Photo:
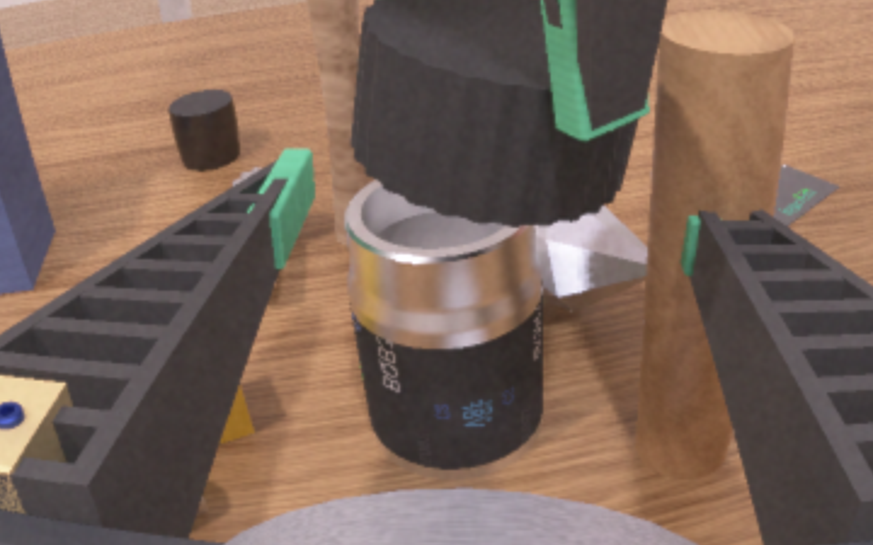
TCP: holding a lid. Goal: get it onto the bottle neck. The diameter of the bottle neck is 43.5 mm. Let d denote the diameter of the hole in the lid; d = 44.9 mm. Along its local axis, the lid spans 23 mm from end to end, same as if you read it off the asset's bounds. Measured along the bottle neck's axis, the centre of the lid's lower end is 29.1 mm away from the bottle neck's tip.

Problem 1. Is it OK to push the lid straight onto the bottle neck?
Not yet. Tilt the lid's top 11° left, pivoting on its lower end. Shift the lid 10.4 mm left and 32.6 mm away from the camera. Then push it straight on.
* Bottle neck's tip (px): x=438, y=205
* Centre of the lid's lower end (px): x=488, y=152
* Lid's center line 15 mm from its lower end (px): x=501, y=74
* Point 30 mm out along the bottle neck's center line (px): x=429, y=82
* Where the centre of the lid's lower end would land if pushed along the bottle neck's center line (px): x=494, y=286
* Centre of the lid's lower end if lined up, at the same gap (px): x=429, y=86
